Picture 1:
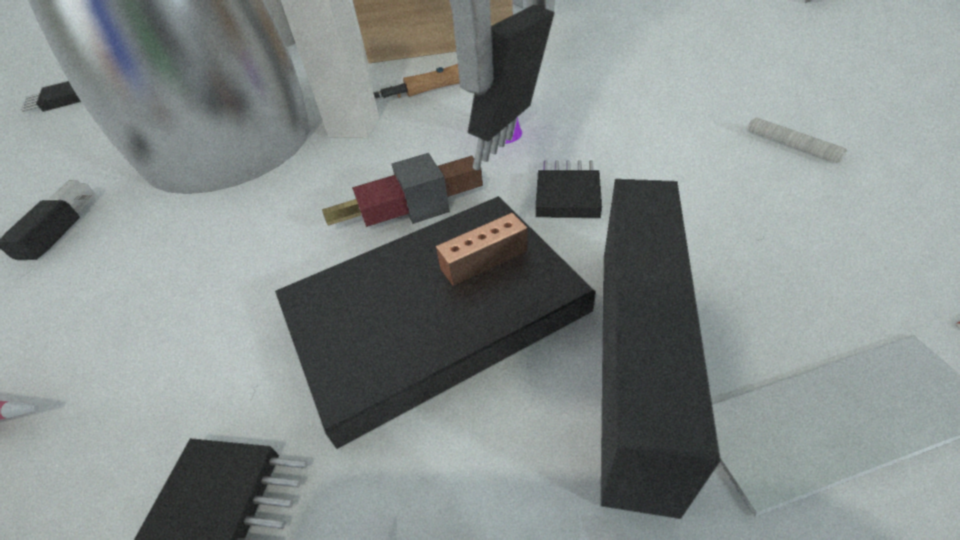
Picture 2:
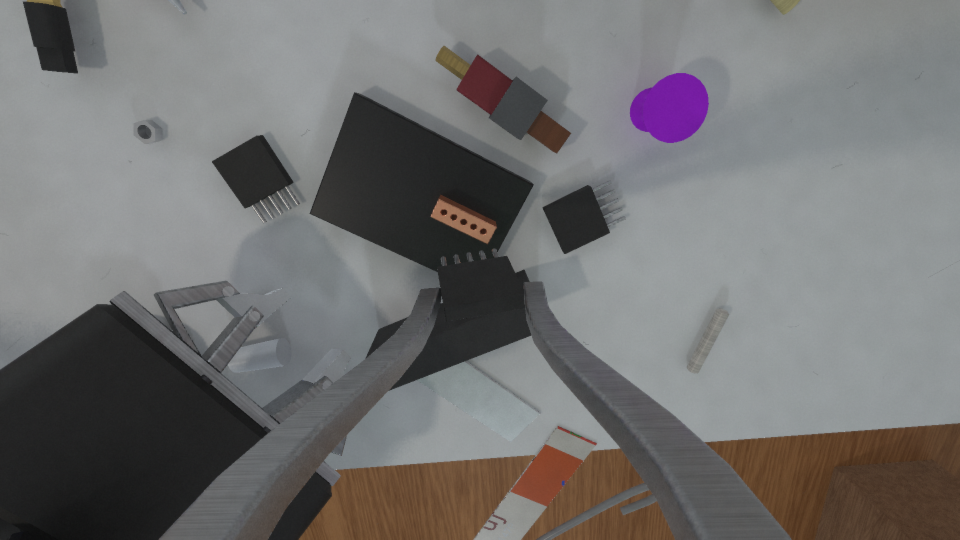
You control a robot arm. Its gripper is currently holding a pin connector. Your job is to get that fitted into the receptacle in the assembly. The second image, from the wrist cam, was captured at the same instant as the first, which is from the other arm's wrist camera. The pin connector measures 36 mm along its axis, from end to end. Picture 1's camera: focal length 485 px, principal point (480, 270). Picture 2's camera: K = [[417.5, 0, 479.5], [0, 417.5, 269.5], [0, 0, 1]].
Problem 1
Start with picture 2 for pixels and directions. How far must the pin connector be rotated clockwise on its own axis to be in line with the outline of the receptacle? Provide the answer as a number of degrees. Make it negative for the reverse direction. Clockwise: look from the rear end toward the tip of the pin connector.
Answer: 32.3
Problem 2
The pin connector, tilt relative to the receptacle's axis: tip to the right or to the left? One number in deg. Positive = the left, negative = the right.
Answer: 9.2
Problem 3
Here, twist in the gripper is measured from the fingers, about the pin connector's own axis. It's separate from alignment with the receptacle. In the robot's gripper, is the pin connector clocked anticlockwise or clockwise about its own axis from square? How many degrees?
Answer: clockwise, 1.1°
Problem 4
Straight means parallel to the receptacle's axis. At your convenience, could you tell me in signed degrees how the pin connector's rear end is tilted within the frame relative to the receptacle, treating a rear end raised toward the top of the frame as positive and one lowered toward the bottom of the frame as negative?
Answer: -11.3°
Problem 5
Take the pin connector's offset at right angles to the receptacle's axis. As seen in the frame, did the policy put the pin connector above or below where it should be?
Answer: Below
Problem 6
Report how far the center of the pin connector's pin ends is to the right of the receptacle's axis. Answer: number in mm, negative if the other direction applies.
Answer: 3
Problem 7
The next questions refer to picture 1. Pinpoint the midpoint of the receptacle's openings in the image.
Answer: (481, 236)
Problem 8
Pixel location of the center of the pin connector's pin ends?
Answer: (493, 152)
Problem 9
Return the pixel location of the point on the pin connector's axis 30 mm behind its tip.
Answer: (517, 44)
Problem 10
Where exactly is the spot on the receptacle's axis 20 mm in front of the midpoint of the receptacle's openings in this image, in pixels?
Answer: (476, 187)
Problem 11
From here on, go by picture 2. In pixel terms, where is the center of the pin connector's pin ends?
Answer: (468, 254)
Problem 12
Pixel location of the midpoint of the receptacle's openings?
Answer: (463, 222)
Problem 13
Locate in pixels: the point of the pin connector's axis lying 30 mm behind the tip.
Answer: (482, 297)
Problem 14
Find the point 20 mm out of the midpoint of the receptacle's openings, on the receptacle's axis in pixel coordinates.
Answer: (462, 233)
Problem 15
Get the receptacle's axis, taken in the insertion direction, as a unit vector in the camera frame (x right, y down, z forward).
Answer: [-0.01, -0.34, 0.94]
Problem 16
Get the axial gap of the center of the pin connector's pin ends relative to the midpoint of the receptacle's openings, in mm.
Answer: 32 mm
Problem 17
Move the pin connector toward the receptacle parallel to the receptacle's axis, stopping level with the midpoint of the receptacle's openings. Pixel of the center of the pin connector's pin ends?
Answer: (469, 233)
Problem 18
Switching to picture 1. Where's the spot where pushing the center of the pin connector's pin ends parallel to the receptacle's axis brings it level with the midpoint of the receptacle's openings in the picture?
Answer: (499, 236)
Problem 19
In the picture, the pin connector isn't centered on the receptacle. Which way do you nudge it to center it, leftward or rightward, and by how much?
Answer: Leftward, 6 mm
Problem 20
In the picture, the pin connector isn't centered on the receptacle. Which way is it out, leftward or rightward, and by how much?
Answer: Rightward, 6 mm
